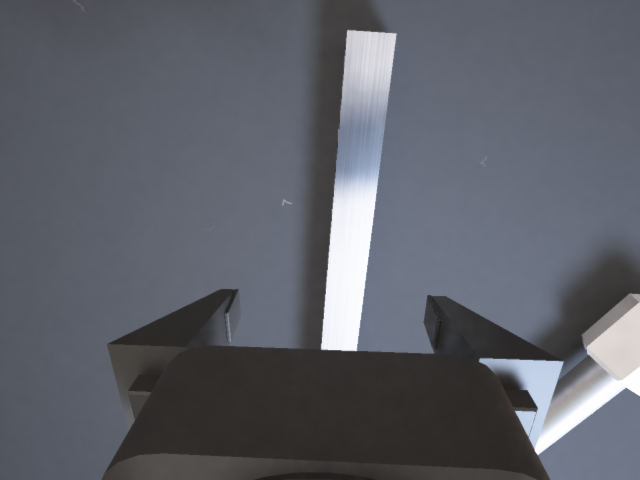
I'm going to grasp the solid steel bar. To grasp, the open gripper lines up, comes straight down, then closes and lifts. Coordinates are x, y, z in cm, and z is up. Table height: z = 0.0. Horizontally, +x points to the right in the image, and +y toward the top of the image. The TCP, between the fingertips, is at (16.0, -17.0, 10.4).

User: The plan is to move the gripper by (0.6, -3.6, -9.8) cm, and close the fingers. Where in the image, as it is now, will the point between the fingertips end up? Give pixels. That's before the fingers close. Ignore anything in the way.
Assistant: (343, 266)

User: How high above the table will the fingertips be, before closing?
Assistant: 0.6 cm

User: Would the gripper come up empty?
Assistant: No
